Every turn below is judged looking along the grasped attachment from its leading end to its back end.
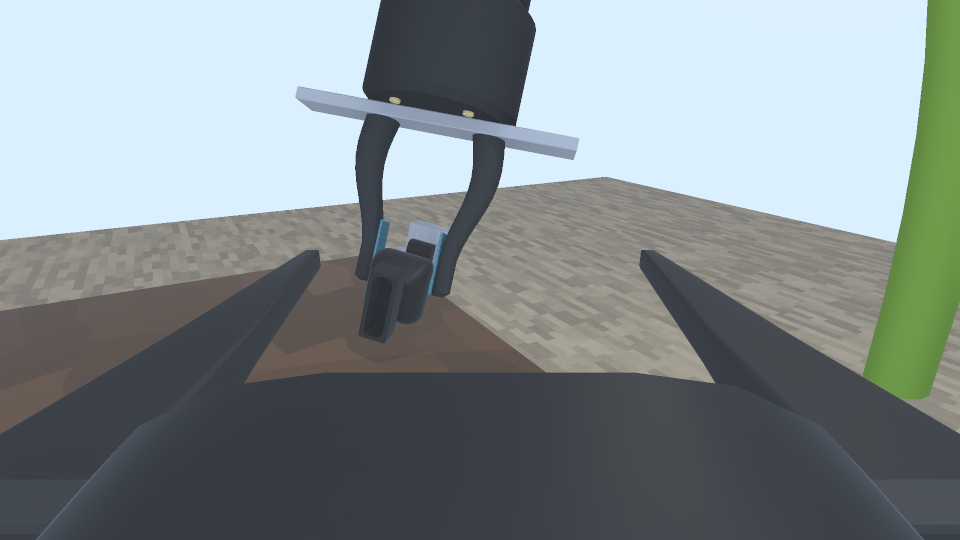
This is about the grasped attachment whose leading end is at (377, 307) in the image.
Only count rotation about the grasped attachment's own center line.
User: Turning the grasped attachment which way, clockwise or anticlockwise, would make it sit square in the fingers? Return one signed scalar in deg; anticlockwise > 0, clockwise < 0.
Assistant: 4
